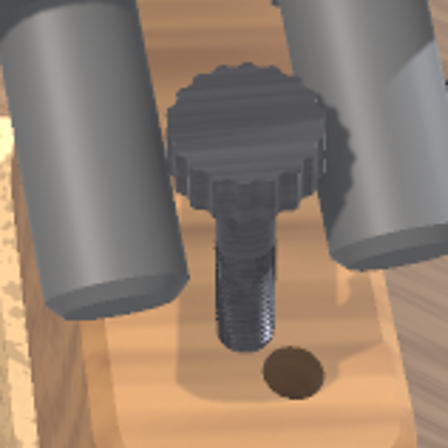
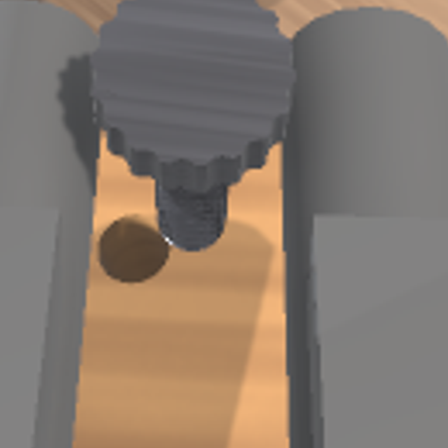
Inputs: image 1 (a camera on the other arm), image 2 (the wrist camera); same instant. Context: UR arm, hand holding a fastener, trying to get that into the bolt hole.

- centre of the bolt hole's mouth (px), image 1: (293, 373)
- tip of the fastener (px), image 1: (245, 331)
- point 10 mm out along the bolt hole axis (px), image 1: (314, 311)
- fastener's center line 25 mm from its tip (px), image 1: (245, 135)
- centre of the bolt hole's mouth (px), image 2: (133, 248)
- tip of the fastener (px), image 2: (191, 218)
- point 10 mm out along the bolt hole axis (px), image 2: (110, 190)
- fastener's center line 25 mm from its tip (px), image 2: (192, 78)
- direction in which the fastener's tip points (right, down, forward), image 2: [0.01, 0.50, 0.87]
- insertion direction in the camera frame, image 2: [0.14, 0.57, 0.81]
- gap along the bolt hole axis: 6.6 mm
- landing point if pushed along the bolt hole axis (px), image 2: (203, 256)
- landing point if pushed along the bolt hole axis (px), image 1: (233, 371)
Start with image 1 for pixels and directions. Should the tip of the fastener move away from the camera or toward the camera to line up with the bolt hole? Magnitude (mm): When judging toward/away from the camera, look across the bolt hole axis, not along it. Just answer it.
away, 1.7 mm
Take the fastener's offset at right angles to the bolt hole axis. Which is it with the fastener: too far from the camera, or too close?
Too close to the camera, 1.7 mm.
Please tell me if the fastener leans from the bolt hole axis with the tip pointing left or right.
right
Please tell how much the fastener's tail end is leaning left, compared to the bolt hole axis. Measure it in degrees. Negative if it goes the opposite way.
+10
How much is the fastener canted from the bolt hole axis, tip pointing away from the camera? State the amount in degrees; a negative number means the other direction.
-1
